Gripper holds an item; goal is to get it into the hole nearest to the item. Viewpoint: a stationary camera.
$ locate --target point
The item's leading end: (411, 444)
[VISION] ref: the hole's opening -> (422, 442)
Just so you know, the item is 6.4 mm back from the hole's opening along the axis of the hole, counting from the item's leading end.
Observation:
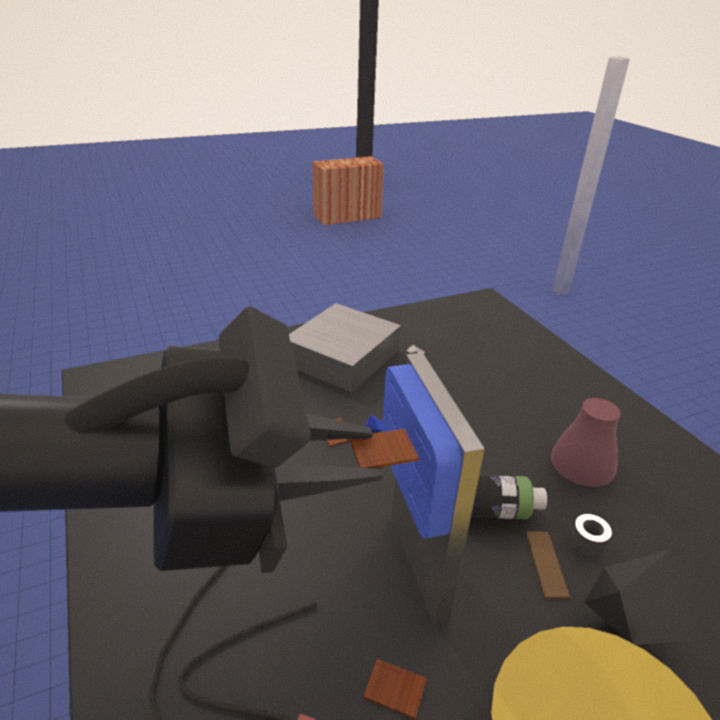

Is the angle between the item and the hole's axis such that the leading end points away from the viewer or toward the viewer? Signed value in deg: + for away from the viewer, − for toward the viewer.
0
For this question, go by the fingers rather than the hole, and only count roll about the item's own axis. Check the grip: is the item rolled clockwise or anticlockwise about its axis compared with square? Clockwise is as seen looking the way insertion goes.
Anticlockwise
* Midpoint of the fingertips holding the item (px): (376, 453)
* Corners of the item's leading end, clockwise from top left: (404, 428), (419, 457), (419, 460), (404, 431)
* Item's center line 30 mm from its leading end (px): (358, 453)
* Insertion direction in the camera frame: [0.97, -0.12, 0.23]
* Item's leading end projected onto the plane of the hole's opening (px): (422, 442)
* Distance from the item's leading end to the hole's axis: 0.2 mm
